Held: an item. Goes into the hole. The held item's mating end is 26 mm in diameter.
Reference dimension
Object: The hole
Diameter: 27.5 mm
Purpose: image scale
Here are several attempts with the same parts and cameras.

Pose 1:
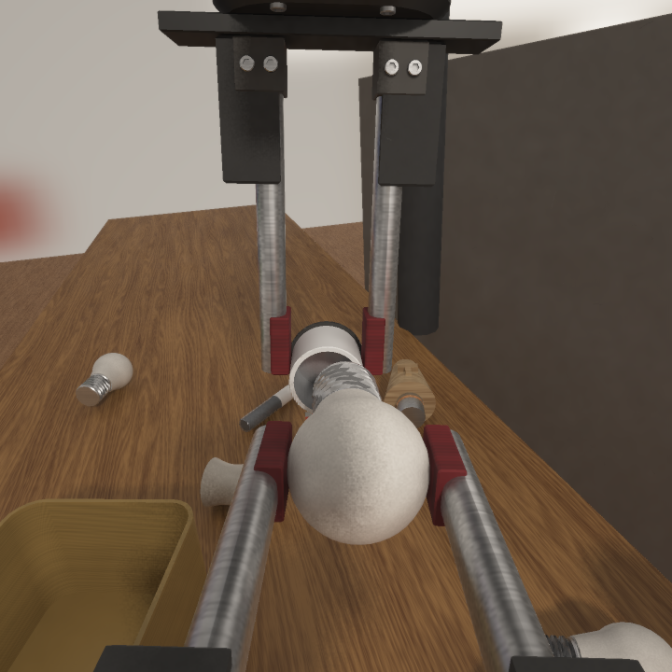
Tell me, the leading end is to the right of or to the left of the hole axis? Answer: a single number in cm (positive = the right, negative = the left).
0.66
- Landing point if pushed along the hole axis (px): (343, 381)

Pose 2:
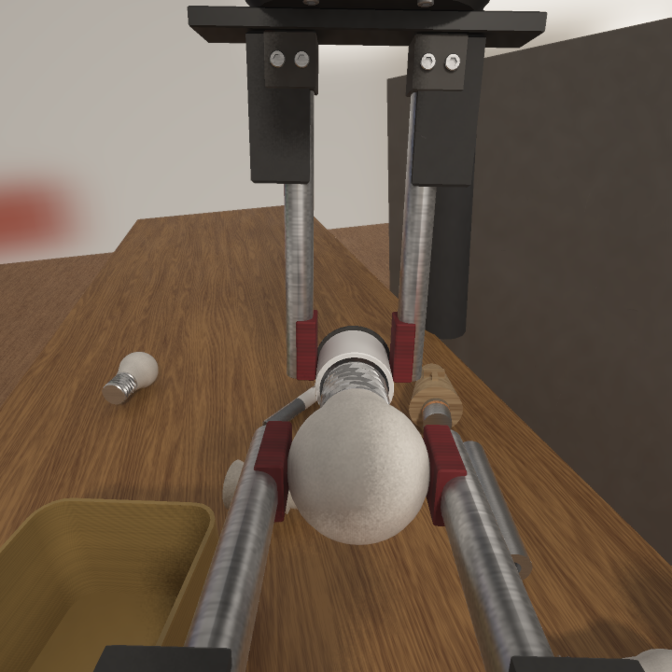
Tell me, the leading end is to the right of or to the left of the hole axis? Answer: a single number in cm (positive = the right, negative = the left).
0.00
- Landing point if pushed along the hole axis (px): (354, 389)

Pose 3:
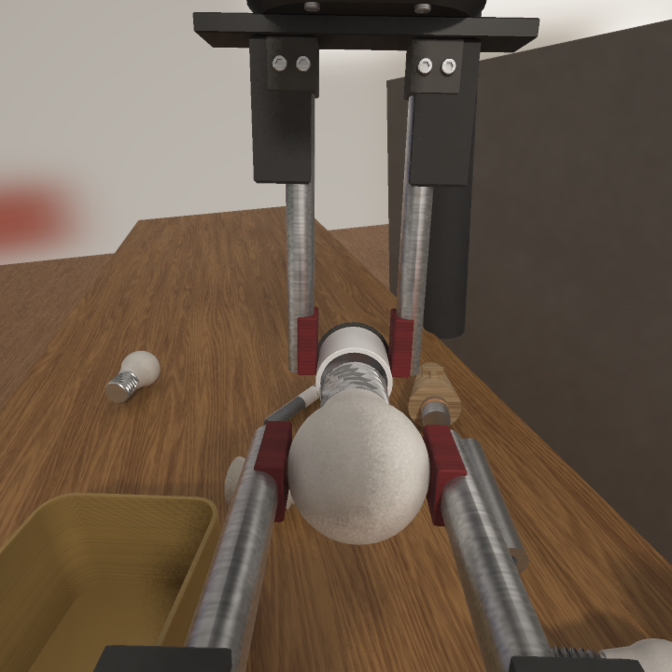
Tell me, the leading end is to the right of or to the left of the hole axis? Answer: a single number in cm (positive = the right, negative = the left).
0.00
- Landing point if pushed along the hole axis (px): (354, 384)

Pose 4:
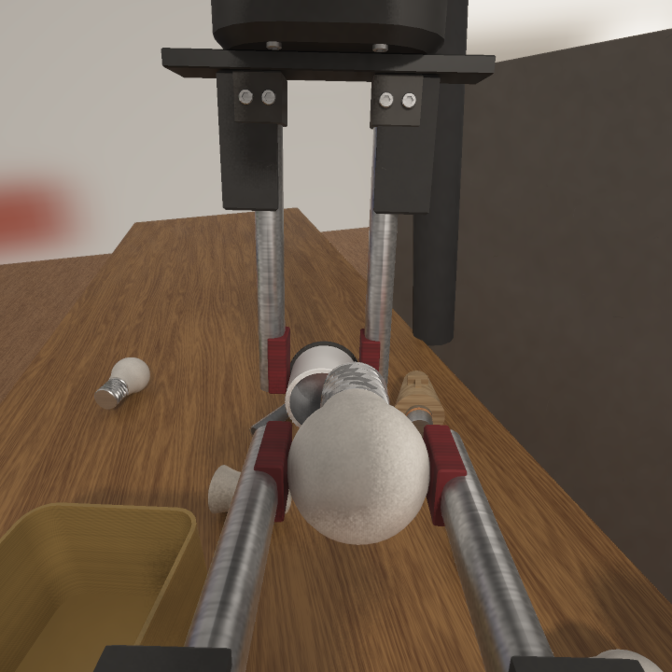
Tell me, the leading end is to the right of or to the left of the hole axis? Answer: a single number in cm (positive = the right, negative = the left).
1.29
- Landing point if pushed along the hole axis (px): (353, 381)
